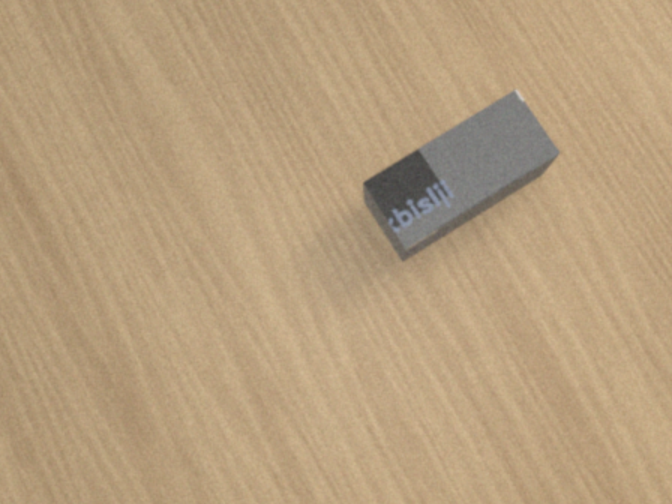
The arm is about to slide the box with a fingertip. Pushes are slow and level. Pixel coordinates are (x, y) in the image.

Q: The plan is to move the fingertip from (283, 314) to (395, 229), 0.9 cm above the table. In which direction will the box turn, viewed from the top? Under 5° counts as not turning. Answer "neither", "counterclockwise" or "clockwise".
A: neither
